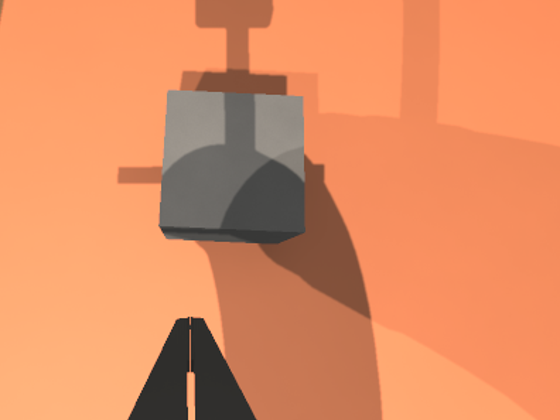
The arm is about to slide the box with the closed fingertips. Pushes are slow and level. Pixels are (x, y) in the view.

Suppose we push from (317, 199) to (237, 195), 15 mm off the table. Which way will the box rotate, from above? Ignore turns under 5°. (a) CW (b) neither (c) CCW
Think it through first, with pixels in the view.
In the view, it goes mostly left.
The center of mass is at (227, 175). Projected to the push's height, it's at (224, 183).
The push's line passes below the center of mass.
Pushing left, below the center of mass, turns it clockwise.
Answer: a
